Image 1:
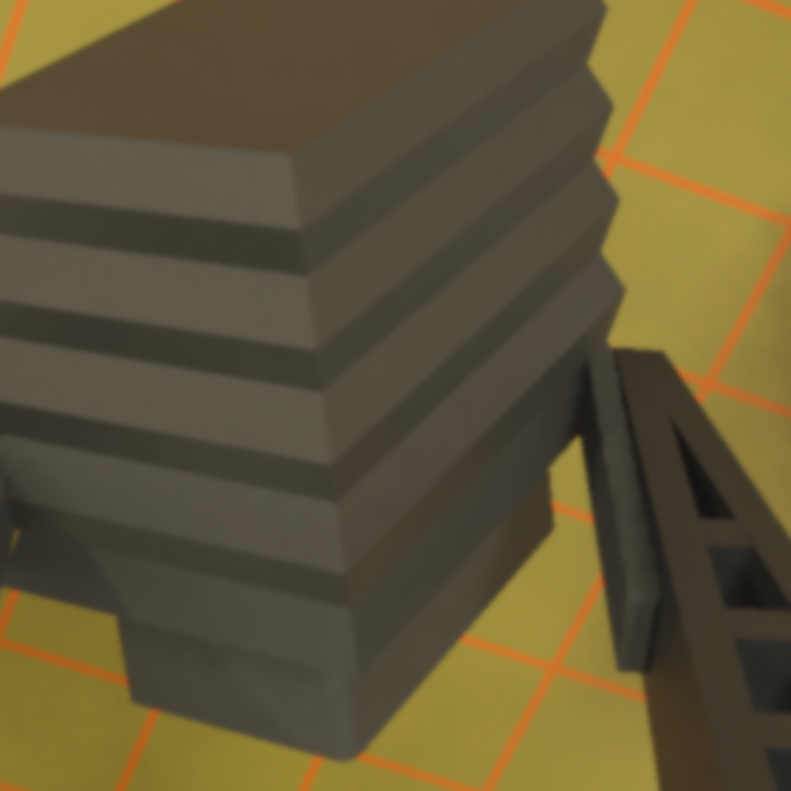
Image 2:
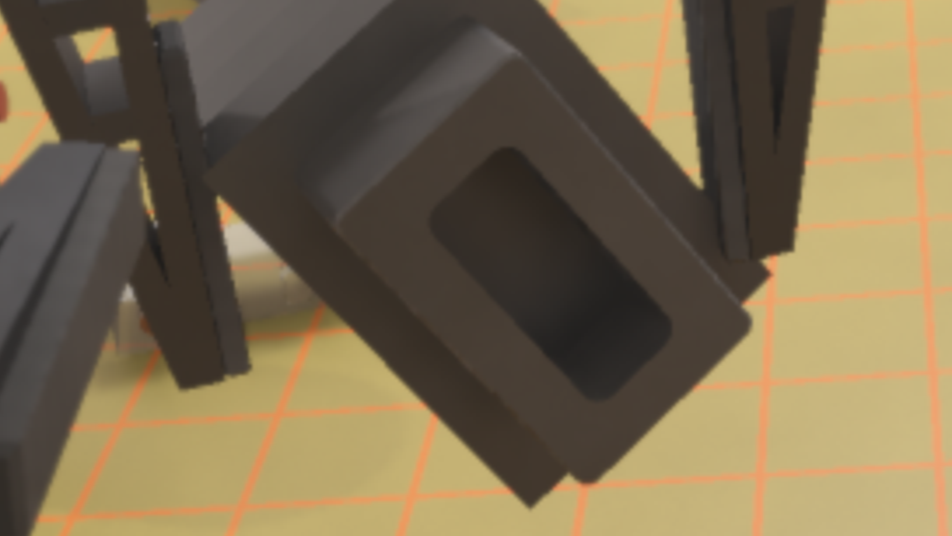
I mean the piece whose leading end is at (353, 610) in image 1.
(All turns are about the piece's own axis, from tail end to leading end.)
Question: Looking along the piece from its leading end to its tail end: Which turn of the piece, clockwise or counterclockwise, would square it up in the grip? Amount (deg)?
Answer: clockwise, 30 deg
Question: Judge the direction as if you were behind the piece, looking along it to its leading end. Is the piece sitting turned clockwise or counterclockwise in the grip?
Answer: clockwise
